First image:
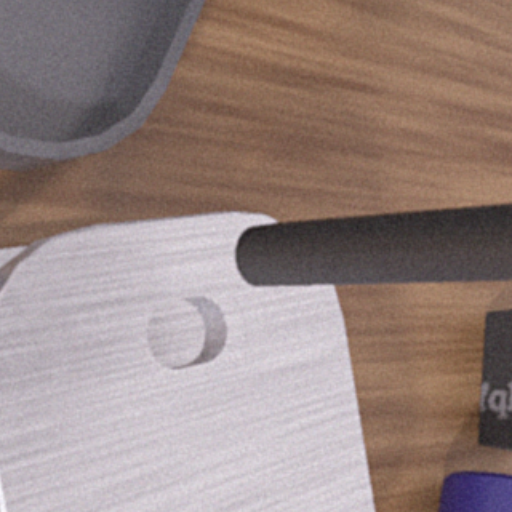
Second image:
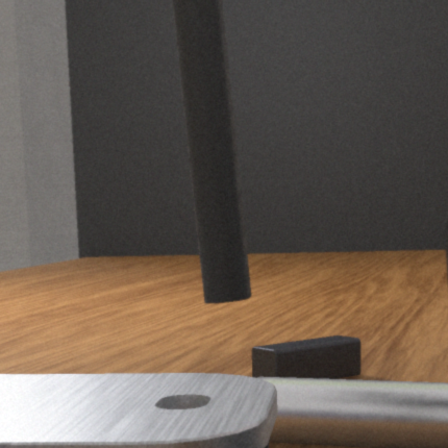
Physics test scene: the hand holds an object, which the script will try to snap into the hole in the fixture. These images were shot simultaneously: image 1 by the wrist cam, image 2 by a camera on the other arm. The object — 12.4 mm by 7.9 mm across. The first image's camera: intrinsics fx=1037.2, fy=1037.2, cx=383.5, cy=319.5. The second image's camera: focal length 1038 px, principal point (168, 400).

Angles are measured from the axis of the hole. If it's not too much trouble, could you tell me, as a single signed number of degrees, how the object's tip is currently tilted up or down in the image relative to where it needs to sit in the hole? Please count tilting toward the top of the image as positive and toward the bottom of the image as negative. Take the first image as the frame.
+4°
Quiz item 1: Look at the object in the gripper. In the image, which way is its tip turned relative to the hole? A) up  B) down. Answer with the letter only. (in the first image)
A
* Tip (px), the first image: (270, 254)
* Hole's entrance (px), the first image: (188, 332)
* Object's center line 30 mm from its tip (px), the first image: (459, 243)
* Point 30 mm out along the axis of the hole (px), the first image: (343, 316)
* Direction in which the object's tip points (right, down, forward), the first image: [-0.76, 0.00, 0.65]
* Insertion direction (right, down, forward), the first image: [-0.75, 0.07, 0.66]
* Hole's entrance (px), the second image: (183, 401)
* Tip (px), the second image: (228, 299)
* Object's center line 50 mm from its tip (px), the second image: (197, 6)
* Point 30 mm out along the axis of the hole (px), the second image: (177, 236)
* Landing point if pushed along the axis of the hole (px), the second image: (231, 402)
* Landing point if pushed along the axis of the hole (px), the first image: (180, 269)
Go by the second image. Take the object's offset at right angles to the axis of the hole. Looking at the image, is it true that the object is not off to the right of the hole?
No
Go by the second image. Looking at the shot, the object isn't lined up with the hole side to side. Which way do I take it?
Left
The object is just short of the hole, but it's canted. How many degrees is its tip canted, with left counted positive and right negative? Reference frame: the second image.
-4°
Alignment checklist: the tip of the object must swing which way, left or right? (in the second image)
left
